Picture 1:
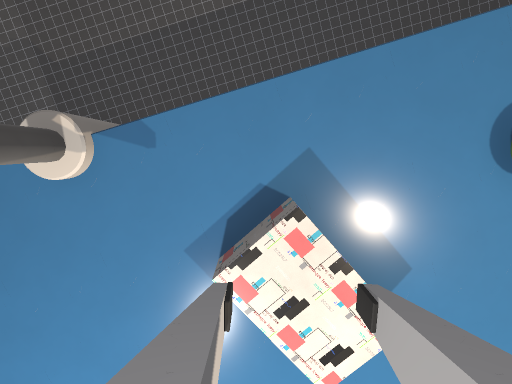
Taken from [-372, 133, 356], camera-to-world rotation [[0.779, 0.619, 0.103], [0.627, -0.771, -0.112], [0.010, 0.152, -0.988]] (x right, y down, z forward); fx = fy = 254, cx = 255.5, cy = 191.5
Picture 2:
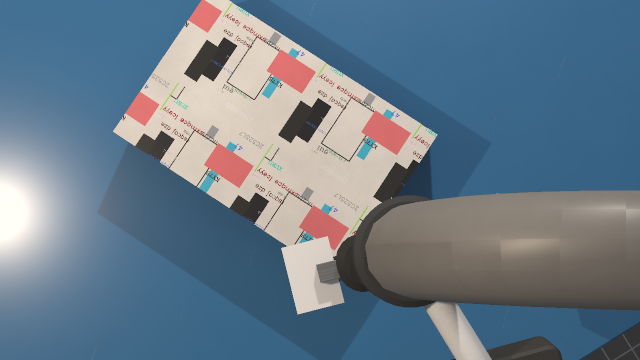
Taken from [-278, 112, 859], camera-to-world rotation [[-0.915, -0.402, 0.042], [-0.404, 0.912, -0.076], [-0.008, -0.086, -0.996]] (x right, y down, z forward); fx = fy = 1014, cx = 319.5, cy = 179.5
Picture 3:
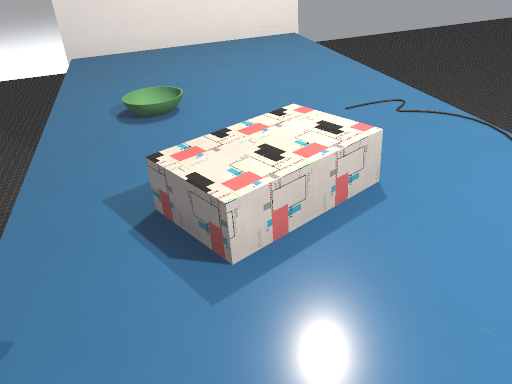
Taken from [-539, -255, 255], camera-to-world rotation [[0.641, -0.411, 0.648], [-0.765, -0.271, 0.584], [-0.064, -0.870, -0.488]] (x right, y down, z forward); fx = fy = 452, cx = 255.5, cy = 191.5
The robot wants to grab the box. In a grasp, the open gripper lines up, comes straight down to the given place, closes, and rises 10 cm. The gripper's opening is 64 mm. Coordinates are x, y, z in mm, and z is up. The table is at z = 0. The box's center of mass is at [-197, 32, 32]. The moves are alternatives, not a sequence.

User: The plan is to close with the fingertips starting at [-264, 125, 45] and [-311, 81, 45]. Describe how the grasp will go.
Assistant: It slips out as the fingers close.

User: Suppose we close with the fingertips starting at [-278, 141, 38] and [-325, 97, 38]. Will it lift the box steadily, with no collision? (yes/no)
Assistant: no
